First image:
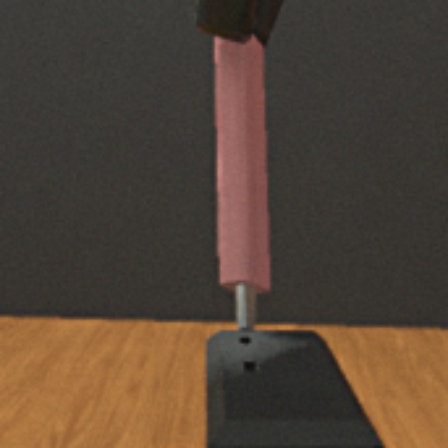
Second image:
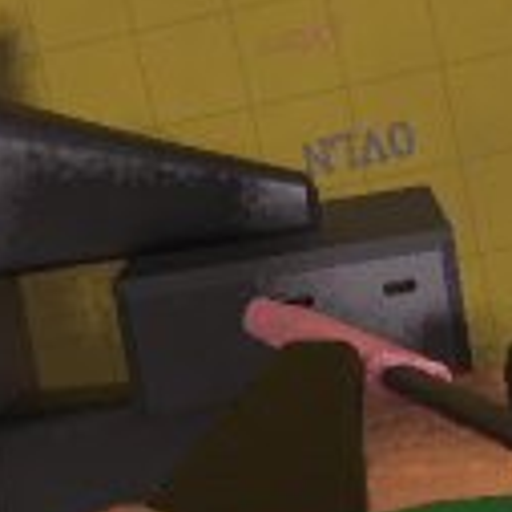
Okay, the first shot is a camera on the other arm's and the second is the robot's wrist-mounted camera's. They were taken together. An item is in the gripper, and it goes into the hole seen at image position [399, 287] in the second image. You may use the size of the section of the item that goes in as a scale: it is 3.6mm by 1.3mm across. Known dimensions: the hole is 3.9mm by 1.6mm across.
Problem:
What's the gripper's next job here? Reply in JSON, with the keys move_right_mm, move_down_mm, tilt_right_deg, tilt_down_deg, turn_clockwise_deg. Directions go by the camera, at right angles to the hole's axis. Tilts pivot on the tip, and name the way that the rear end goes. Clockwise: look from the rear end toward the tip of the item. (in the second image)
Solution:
{"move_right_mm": 15.2, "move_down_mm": -1.8, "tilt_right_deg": -22, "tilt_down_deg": 4, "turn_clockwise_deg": -26}
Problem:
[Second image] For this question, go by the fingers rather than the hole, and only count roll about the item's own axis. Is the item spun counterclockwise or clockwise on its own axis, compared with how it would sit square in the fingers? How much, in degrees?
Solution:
Unclear from this view: somewhere between 25° clockwise and 6° counterclockwise. A closer look or another angle would help.
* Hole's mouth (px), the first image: [245, 340]
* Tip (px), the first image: [246, 330]
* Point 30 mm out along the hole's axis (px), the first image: [246, 111]
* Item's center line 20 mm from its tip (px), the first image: [242, 164]
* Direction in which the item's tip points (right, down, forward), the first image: [0.02, 0.98, -0.18]
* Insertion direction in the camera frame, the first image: [0.00, 0.98, 0.21]
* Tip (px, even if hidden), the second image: [264, 314]
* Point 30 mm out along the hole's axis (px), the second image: [419, 362]
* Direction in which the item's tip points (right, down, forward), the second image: [-0.39, -0.04, 0.92]
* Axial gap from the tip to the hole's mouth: 5.3 mm
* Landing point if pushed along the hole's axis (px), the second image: [266, 303]
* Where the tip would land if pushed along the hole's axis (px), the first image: [246, 373]
